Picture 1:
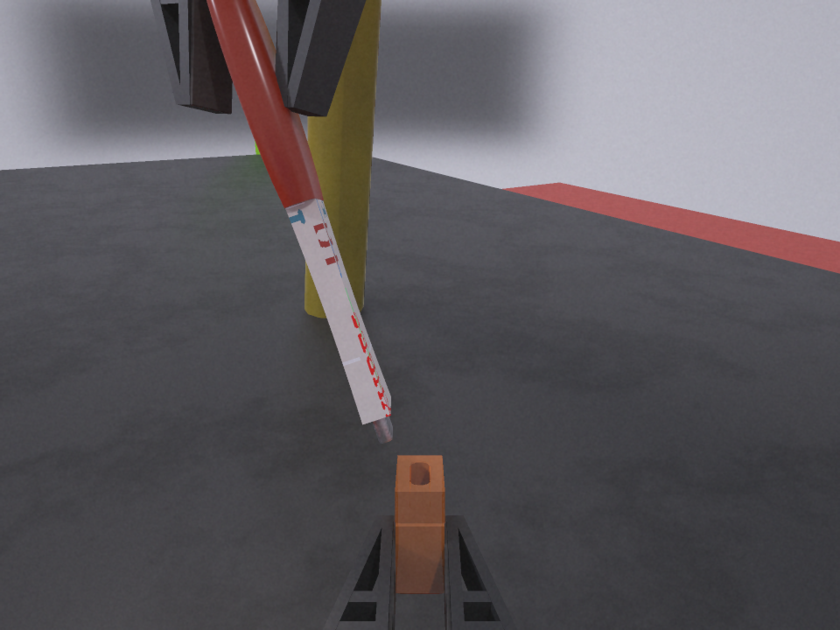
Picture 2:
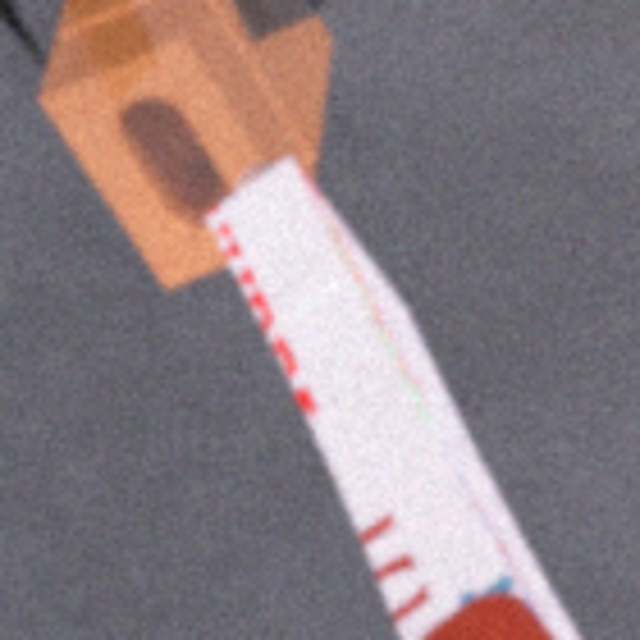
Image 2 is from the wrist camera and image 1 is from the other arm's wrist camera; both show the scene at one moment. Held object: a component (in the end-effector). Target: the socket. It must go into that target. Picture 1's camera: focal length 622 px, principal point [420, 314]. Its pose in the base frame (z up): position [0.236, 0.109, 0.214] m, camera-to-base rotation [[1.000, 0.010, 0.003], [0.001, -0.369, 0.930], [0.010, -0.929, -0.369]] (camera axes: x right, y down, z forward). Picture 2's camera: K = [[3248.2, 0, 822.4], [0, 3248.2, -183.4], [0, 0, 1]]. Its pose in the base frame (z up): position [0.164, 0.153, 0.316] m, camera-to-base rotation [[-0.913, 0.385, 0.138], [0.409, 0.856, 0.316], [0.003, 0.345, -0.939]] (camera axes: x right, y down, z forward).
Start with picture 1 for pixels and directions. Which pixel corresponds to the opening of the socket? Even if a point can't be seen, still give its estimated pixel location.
[420, 472]
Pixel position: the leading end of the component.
[386, 435]
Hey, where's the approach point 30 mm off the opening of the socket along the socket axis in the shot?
[420, 334]
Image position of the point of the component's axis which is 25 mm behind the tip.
[347, 324]
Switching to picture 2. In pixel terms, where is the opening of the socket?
[175, 165]
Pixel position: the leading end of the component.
[283, 215]
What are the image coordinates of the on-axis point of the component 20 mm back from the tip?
[371, 390]
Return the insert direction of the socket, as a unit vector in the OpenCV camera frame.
[-0.07, -0.45, 0.89]
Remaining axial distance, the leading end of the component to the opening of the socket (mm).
7.4 mm
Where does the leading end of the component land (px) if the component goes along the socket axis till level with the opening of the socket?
[292, 147]
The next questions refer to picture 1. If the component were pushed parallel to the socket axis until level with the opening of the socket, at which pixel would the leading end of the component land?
[387, 468]
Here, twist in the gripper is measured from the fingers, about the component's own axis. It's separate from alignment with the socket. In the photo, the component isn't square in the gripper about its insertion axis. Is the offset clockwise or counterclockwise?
Counterclockwise
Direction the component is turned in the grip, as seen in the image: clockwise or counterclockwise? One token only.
counterclockwise
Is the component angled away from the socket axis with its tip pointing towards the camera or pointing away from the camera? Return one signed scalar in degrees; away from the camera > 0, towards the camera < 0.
-5.2
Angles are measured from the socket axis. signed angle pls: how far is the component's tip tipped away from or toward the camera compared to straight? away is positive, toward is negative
-5.2°
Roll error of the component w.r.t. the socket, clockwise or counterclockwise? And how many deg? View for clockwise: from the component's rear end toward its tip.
3.0° counterclockwise
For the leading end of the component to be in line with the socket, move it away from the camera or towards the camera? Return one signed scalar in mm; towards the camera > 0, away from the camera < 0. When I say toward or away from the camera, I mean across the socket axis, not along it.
2.2
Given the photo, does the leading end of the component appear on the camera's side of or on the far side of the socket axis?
far side
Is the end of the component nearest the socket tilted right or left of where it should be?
right
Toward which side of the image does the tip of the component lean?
Right
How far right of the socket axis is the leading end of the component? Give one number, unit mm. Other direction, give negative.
-7.0
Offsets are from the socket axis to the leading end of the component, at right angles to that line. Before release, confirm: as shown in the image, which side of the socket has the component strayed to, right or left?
Left
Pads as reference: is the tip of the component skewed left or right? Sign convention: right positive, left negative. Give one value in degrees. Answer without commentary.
21.4
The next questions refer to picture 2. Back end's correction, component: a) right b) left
b
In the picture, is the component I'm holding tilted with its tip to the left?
Yes
